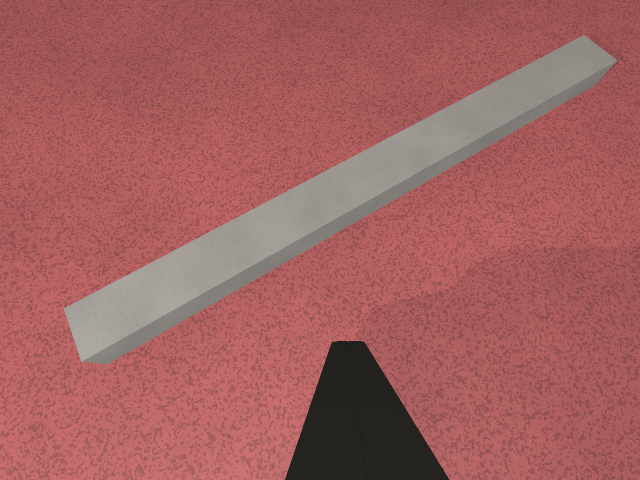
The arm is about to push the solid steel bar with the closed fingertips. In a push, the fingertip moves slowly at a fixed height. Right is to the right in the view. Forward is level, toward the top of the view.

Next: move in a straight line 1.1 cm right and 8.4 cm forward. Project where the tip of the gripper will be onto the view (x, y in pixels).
(364, 156)

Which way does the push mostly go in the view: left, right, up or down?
up

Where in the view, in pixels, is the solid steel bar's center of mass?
(381, 175)

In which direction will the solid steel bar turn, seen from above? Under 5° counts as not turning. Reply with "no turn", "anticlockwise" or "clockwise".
clockwise
